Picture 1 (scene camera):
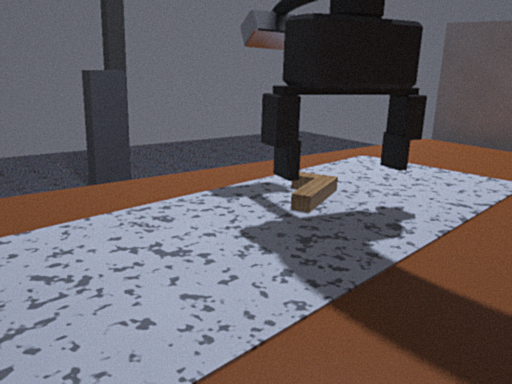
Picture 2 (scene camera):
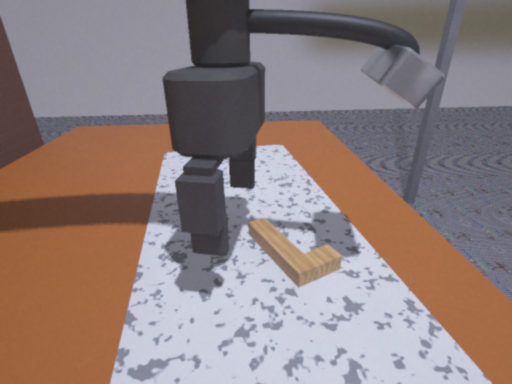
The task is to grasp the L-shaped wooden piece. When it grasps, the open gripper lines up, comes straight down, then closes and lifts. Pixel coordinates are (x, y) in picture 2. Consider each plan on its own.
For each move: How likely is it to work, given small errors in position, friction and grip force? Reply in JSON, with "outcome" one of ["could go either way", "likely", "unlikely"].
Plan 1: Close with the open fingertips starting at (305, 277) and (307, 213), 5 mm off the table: {"outcome": "unlikely"}
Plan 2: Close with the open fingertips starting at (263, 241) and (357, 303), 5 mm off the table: {"outcome": "unlikely"}
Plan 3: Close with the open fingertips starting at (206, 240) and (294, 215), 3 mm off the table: {"outcome": "likely"}
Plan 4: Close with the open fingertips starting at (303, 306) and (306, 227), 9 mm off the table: {"outcome": "likely"}
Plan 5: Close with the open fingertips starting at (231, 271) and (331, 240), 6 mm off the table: {"outcome": "likely"}
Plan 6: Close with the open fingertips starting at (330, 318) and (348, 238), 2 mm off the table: {"outcome": "unlikely"}
